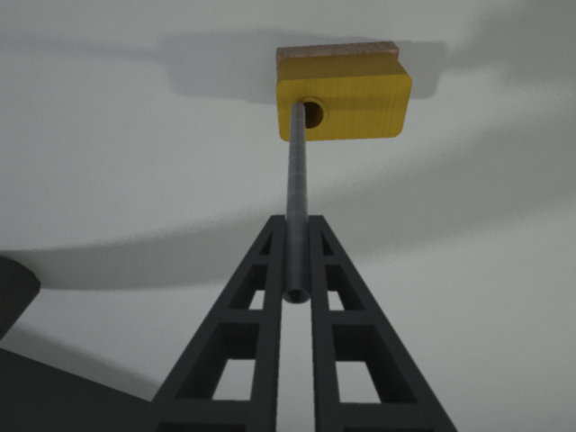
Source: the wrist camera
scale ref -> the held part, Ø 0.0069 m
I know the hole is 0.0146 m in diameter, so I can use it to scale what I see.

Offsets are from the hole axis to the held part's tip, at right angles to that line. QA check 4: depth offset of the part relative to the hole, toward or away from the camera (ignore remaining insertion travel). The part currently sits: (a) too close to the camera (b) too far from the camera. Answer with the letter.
a
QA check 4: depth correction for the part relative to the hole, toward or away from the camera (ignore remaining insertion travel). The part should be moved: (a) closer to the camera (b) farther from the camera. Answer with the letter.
b
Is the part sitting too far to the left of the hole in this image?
Yes
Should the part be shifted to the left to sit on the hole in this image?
No
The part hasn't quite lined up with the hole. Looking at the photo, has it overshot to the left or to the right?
It has overshot to the left.
